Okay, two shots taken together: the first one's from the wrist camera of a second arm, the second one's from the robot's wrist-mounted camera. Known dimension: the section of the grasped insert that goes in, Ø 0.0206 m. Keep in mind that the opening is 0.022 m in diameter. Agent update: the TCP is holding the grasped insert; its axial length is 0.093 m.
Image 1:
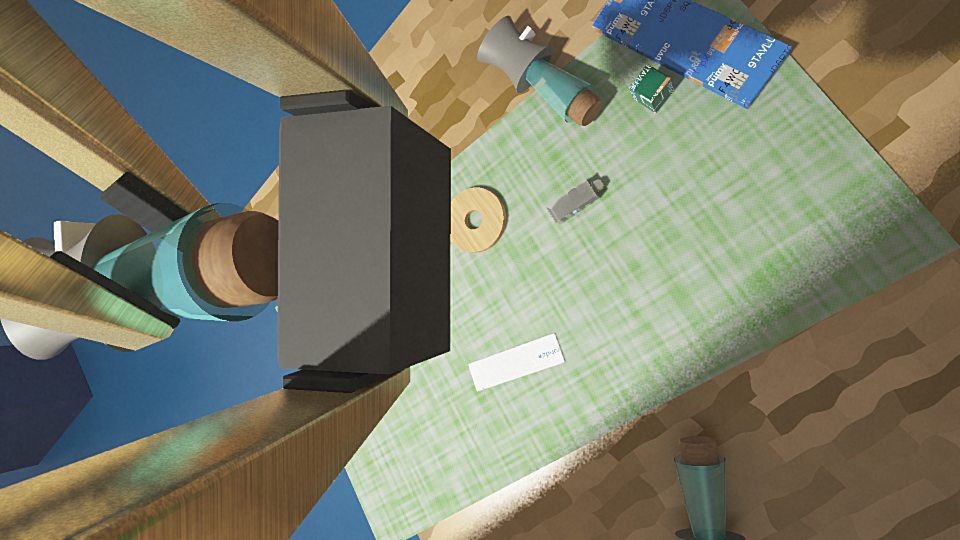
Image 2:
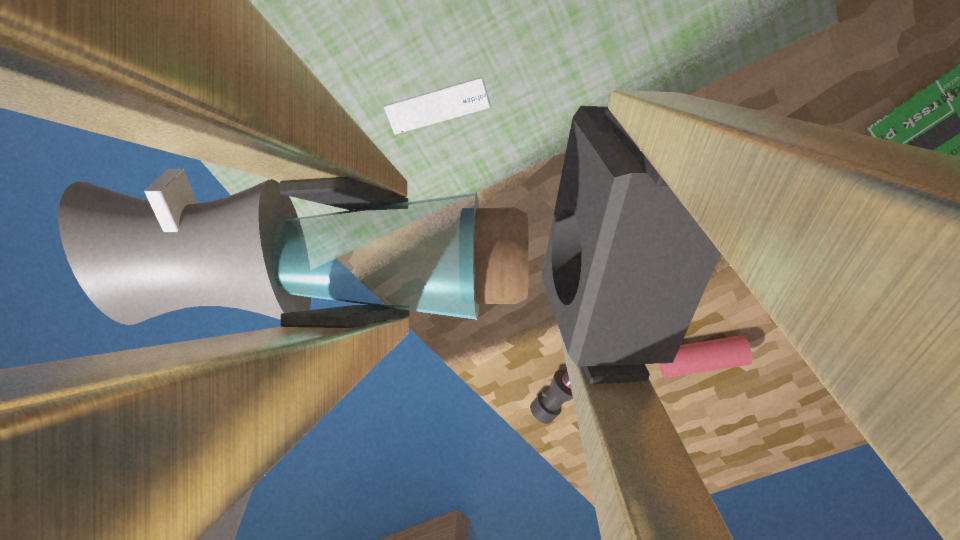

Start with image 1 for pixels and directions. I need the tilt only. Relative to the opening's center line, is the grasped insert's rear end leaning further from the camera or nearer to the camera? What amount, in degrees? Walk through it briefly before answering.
Tip at (267, 255)
50 mm back along its center line: (129, 281)
If it were straight, that would be at (96, 258)
The difference has a component of 29.5 px further from the camera
At about 3.76 px/mm, that's 29.5 / 3.76 = 7.8 mm
Its rear end leans asin(7.8 / 50) = 9° that way, so its tip points nearer to the camera
Answer: 9 deg further

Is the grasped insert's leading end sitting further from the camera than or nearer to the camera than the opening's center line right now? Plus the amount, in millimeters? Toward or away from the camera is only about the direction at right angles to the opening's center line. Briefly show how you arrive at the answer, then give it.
Image 1: tip at (267, 255), opening at (320, 272)
Image 2: tip at (526, 255), opening at (565, 257)
Let g be the gap along the axis, d the offset away from image 1's camera, and s the offset downward in image 1
s ≈ -3.8 mm
In image 1 it looks 11.1 mm out along the axis: 0.84 g - 0.55 d - 0.01 s = 11.1
In image 2 it looks 8.1 mm out along the axis: 0.95 g + 0.24 d + 0.19 s = 8.1
Solving: g = 10.4 mm, d = -4.3 mm
Answer: 4.3 mm nearer

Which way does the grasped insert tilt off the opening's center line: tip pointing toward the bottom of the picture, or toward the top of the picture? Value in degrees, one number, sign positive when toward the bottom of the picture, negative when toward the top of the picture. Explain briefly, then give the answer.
Tip at (267, 255)
50 mm back along its center line: (129, 281)
If it were straight, that would be at (96, 258)
The difference has a component of 24.0 px toward the bottom of the picture
At about 3.95 px/mm, that's 24.0 / 3.95 = 6.1 mm
Its rear end leans asin(6.1 / 50) = 7° that way, so its tip points toward the top of the picture
Answer: -7

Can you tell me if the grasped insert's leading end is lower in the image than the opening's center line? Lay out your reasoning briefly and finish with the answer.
Tip at (267, 255), opening at (320, 272)
Gap along the axis ≈ 10.3 mm
Pushed straight in, it lands at (308, 254)
Its miss has a component of 17.4 px toward the top of the picture
Scale that way ≈ 4.59 px/mm
Offset = 17.4 / 4.59 = 3.8 mm
Answer: no
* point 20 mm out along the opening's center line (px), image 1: (245, 272)
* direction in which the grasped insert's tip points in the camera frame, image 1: [0.89, -0.12, -0.43]
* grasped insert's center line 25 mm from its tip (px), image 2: (411, 256)
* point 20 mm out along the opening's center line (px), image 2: (478, 257)
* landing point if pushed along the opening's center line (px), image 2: (573, 255)
